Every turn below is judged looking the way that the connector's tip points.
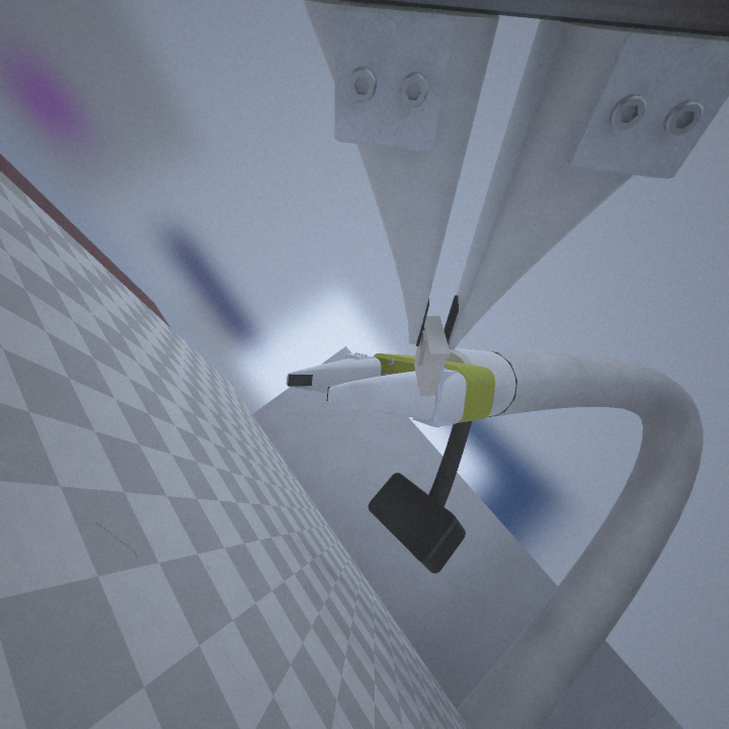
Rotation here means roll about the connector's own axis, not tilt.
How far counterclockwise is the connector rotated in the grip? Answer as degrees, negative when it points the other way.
11
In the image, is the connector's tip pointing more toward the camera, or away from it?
away
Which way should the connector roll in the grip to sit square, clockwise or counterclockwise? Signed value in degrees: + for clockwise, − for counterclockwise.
11
